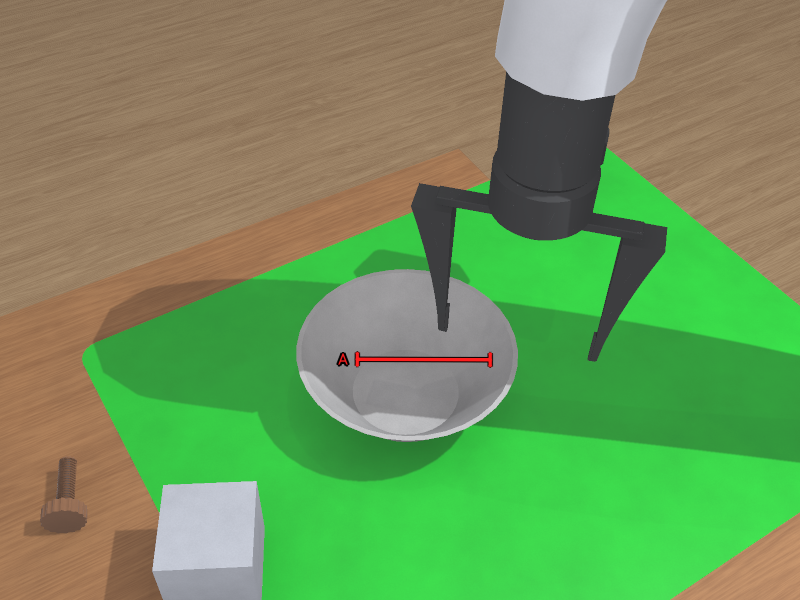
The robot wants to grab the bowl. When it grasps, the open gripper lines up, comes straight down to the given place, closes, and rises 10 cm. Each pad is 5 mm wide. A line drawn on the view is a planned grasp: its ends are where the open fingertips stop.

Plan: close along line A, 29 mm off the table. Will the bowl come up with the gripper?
No.

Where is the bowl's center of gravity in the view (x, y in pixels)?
(406, 374)
